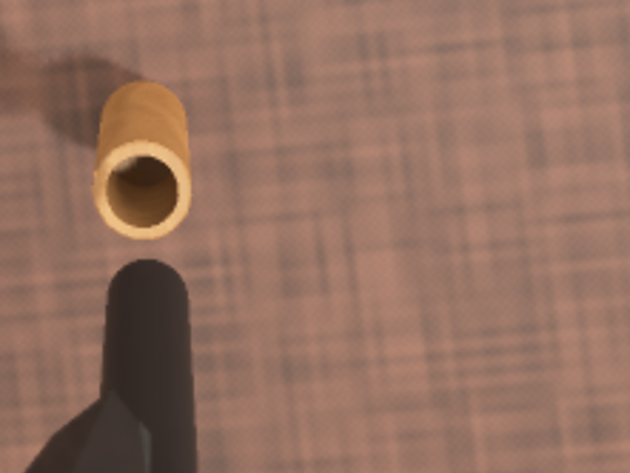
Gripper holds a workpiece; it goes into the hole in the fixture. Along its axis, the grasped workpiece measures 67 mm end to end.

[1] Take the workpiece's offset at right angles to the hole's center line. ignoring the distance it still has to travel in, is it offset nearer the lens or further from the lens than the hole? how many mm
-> further from the lens, 3 mm
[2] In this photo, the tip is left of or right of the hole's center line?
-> right
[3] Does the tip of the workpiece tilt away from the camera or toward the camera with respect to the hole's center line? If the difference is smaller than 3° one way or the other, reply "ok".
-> ok
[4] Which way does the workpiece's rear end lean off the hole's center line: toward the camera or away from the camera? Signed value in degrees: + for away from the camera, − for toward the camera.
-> 0
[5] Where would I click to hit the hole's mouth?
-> (142, 191)
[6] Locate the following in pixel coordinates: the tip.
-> (147, 295)
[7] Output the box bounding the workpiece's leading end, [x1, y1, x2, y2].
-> [119, 266, 176, 323]
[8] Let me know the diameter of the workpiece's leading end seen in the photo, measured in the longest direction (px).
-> 58
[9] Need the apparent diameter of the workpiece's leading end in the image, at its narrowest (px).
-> 56
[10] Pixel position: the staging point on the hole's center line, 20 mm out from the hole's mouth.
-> (141, 236)
